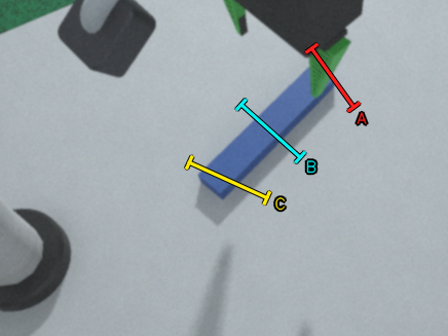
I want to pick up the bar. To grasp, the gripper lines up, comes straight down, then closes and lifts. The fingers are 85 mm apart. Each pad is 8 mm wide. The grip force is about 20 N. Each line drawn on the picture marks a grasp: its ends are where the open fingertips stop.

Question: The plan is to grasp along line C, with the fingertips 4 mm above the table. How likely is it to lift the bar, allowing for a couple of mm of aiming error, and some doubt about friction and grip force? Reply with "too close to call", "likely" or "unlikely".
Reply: likely
